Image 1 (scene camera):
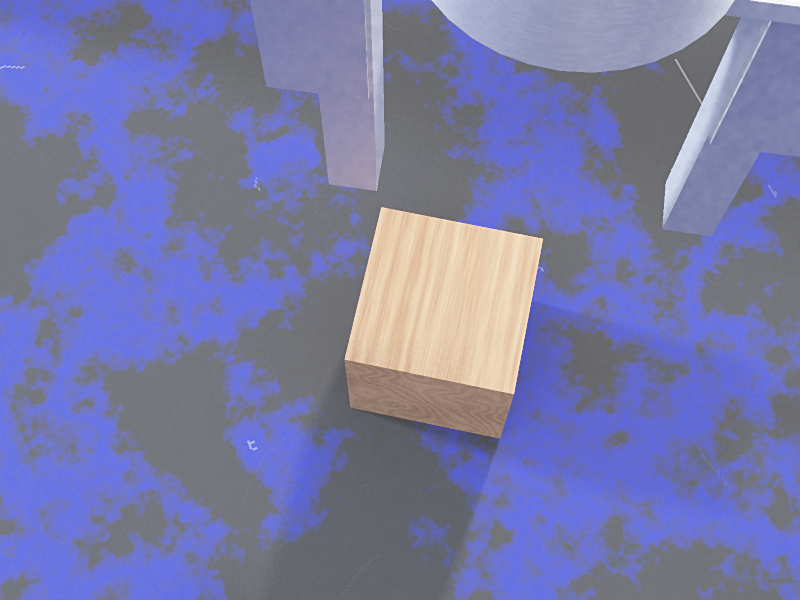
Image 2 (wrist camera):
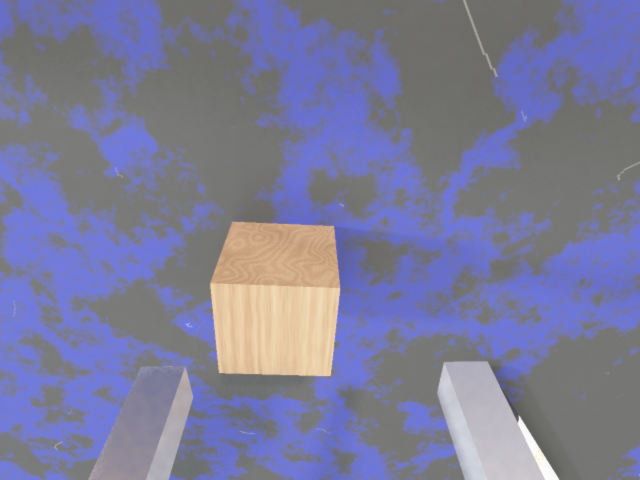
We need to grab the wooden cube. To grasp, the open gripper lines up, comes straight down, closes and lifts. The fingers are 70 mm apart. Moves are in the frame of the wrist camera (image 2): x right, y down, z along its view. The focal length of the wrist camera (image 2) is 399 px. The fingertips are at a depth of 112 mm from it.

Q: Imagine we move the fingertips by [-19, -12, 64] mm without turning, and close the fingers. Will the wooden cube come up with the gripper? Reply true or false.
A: true

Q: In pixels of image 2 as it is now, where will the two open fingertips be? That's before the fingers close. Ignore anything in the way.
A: [193, 301] and [353, 299]

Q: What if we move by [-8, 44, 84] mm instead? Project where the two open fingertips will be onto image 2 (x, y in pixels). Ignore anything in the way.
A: [229, 409] and [372, 406]

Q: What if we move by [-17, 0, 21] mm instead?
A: [159, 358] and [370, 355]

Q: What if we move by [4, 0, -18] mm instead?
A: [183, 407] and [480, 402]
